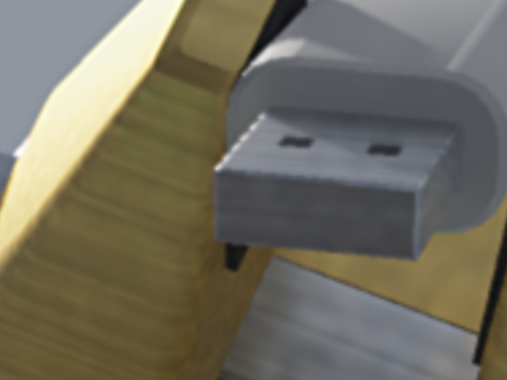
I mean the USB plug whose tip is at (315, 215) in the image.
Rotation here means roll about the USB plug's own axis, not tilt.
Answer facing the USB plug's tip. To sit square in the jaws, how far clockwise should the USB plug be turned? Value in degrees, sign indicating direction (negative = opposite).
16.5
